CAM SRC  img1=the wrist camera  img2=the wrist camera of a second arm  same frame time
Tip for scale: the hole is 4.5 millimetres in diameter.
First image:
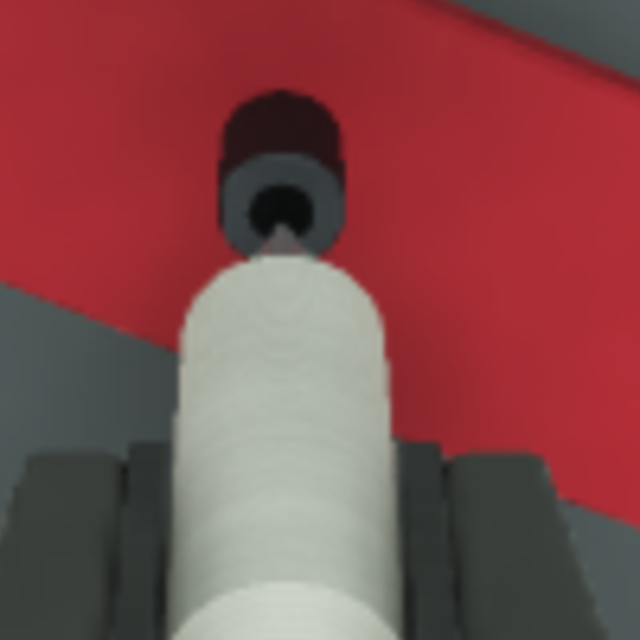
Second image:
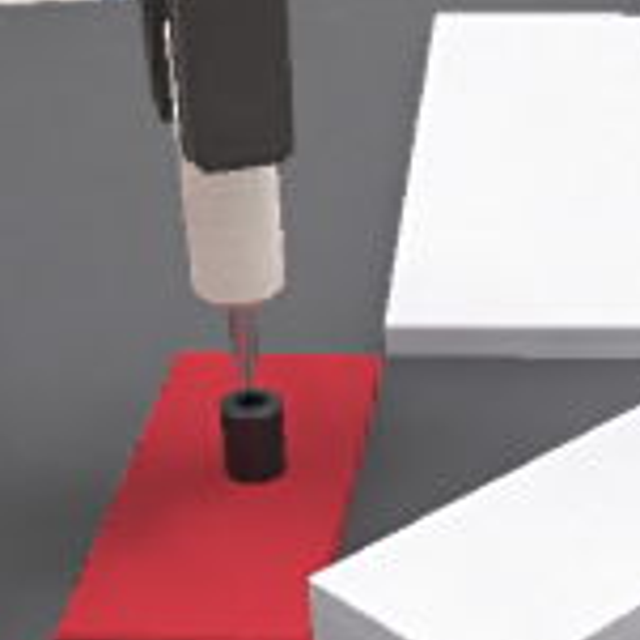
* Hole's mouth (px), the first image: (281, 213)
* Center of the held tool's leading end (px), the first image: (282, 227)
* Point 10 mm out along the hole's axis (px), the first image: (281, 282)
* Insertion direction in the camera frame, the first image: [0.01, -0.28, 0.96]
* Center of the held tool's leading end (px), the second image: (248, 389)
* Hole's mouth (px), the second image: (250, 400)
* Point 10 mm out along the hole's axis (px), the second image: (244, 335)
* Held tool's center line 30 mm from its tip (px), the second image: (229, 185)
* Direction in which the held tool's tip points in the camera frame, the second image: [-0.01, 0.85, 0.53]
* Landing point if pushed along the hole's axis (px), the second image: (249, 401)
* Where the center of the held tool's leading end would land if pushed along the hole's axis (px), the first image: (282, 216)
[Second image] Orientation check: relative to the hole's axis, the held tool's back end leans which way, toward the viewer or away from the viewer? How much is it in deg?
0°
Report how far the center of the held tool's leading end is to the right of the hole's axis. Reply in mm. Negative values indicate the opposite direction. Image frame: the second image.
-0.1
